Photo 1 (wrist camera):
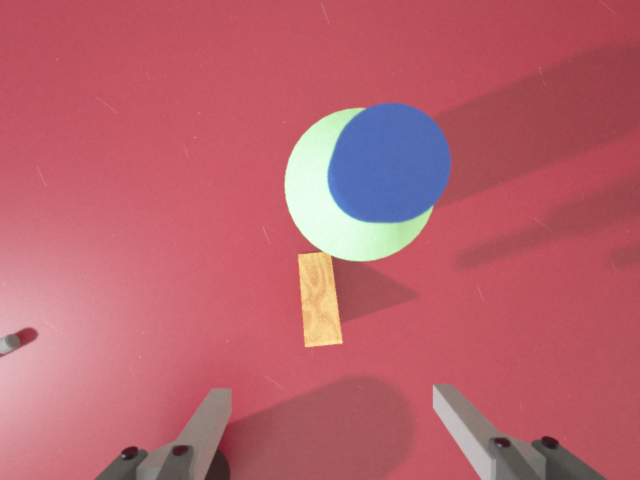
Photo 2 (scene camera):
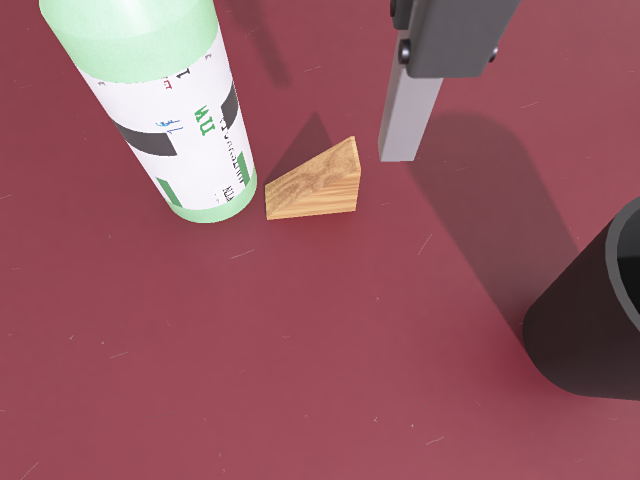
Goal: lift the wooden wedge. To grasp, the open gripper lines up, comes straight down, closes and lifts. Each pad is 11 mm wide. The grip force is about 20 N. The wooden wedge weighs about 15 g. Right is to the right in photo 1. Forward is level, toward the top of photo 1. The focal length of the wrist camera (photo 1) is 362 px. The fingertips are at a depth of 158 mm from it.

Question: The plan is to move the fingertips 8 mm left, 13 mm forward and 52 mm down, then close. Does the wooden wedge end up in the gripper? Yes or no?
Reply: No

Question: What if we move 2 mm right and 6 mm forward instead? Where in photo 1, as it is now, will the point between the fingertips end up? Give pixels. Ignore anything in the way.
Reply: (337, 384)

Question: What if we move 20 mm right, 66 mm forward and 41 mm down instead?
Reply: (364, 241)

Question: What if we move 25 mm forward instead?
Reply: (334, 341)

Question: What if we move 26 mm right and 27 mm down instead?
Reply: (380, 371)
